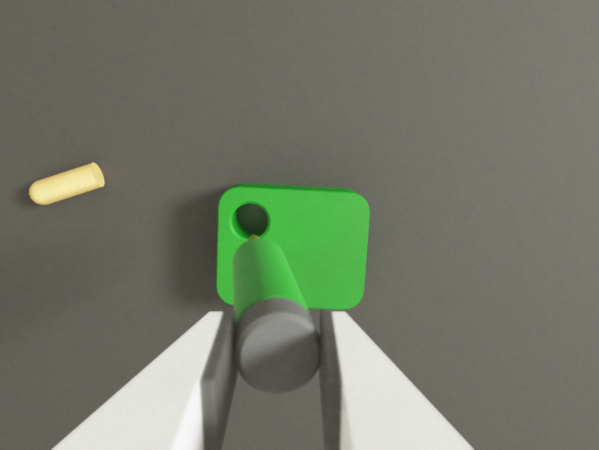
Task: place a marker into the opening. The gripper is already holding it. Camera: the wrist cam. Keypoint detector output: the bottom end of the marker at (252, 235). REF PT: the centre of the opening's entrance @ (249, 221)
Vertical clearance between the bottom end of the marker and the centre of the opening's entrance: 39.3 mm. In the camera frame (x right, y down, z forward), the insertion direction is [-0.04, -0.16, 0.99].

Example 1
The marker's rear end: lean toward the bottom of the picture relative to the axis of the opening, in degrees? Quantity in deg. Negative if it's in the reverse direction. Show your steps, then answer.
Leading end at (252, 235)
50 mm back along its center line: (261, 272)
If it were straight, that would be at (243, 266)
The difference has a component of 6.0 px toward the bottom of the picture
At about 3.22 px/mm, that's 6.0 / 3.22 = 1.9 mm
Its rear end leans asin(1.9 / 50) = 2° that way, so its leading end points toward the top of the picture
Answer: 2
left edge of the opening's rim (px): (231, 221)
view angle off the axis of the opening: 10 degrees
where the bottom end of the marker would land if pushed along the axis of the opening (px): (257, 221)
